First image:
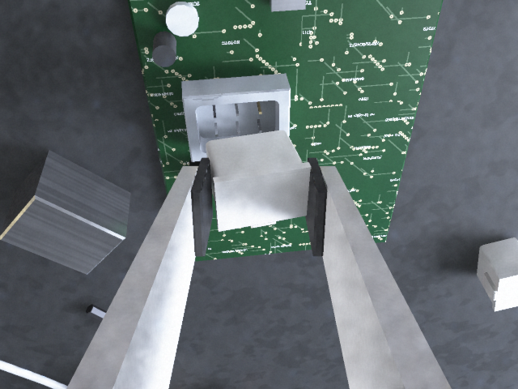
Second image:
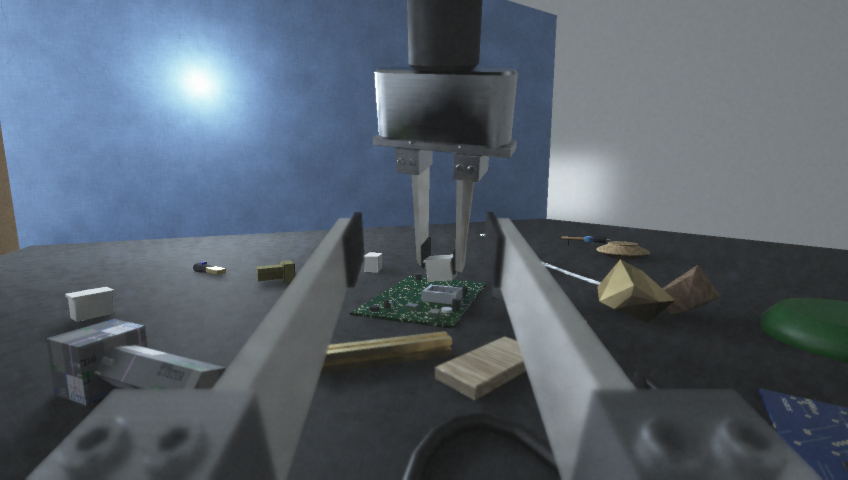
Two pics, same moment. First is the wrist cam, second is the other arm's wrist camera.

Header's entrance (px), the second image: [442, 289]
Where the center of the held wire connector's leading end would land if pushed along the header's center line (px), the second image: [442, 287]
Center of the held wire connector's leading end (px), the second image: [442, 278]
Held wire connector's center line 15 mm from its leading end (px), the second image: [440, 260]
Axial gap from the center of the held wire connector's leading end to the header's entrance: 7.5 mm
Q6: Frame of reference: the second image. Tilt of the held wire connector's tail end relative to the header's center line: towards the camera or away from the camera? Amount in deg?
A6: 0°
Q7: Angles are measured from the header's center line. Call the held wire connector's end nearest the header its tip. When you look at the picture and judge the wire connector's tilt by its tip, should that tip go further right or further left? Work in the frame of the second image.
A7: The tip should go further left.
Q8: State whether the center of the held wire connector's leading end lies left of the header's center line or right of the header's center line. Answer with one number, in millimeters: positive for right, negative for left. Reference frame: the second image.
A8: 0.0
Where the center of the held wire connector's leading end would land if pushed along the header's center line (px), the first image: [244, 140]
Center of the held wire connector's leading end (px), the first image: [247, 157]
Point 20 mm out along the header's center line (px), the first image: [246, 176]
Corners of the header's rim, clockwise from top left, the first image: [194, 106], [279, 99], [278, 146], [200, 153]
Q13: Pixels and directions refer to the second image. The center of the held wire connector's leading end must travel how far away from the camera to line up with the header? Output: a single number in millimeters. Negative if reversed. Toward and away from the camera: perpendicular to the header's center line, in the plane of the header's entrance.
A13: -4.7
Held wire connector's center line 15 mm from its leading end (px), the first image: [261, 193]
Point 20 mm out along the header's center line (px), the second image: [442, 264]
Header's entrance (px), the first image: [238, 127]
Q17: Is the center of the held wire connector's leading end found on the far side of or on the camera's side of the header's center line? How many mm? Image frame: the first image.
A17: Far side, 4.6 mm
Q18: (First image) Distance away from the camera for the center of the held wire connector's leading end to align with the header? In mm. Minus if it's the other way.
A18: -4.6
